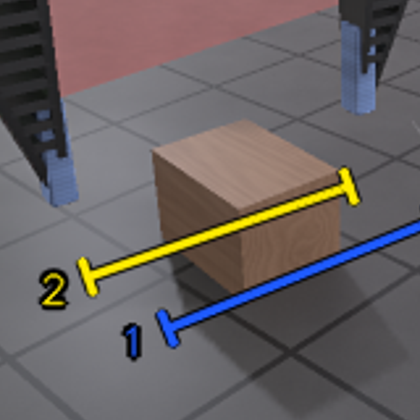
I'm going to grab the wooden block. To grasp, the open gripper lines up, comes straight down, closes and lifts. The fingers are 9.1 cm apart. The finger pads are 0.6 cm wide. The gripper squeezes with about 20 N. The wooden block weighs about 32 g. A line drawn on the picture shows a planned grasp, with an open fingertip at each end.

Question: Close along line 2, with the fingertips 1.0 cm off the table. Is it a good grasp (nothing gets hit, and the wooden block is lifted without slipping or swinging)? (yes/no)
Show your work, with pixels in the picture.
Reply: Open fingertips: (87, 277) and (349, 186)
Way in: clear.
The fingers overlap it by 2.2 cm from their tips.
Width at the pads: 3.5 cm
Once gripped, the pads press on it head-on.
Weight: about 32 g
Center of mass: (245, 205), 0.1 cm horizontally from the middle of where it's gripped
The pads can hold that.
Answer: yes
